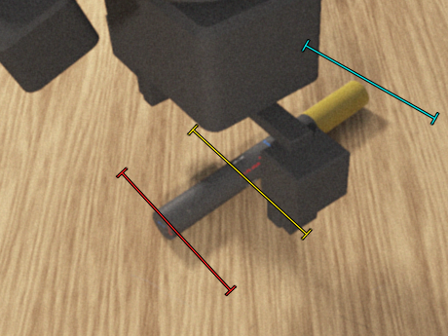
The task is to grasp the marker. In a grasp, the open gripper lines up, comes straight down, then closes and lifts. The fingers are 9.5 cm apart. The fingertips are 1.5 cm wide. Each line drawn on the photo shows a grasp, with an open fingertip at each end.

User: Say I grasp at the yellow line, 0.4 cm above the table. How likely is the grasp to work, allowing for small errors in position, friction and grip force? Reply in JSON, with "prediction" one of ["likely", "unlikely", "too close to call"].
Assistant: {"prediction": "likely"}
